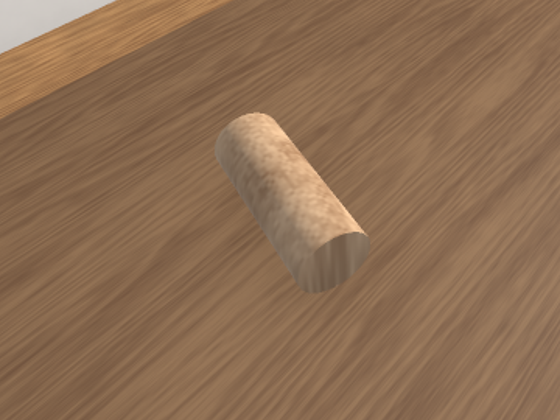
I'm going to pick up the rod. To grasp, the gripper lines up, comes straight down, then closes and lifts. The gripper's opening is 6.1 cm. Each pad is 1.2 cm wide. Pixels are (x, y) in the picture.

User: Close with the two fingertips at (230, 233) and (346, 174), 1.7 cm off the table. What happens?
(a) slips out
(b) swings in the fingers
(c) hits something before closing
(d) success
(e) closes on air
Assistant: d
